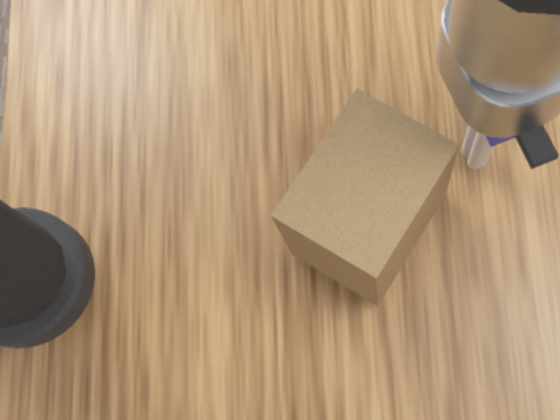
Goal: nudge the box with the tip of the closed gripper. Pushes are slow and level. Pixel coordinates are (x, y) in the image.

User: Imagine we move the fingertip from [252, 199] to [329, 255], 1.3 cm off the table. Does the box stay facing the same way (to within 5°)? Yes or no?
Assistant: No
